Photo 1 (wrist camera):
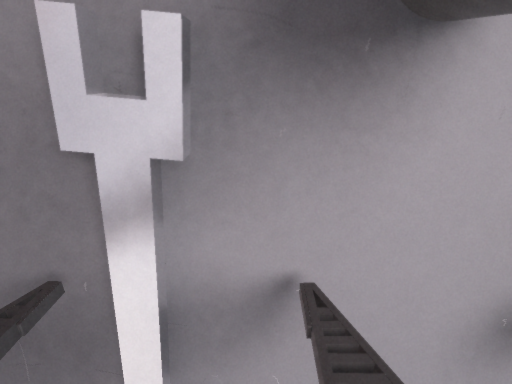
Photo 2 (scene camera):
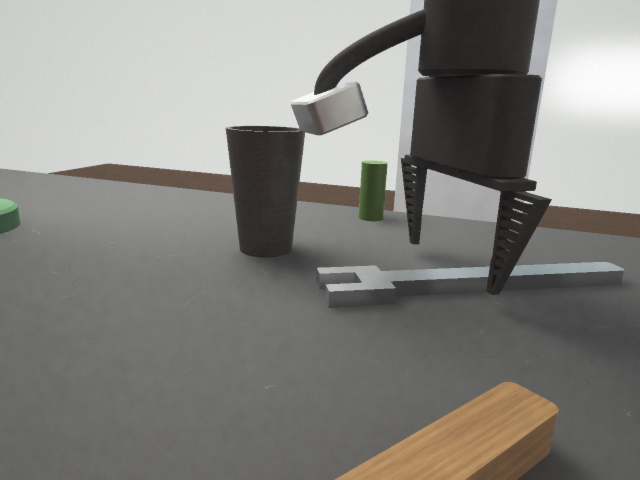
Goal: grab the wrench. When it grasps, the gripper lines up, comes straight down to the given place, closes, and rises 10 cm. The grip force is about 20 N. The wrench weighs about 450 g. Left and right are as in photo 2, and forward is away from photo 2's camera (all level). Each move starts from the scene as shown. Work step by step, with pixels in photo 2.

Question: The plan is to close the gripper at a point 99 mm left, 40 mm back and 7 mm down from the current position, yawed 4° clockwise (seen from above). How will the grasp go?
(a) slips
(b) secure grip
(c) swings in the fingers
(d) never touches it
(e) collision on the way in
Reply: Open fingertips: [302, 264] and [335, 324]
Their height above the table: 4 mm
Way in: a finger hits the cup at [293, 131].
Answer: e

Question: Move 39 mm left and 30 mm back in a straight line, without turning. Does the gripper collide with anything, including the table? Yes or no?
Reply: Path of the gripper's tip: [448, 264] to [403, 277]
Height above the table: 10 mm to 11 mm
Nothing is in the way.
Answer: No
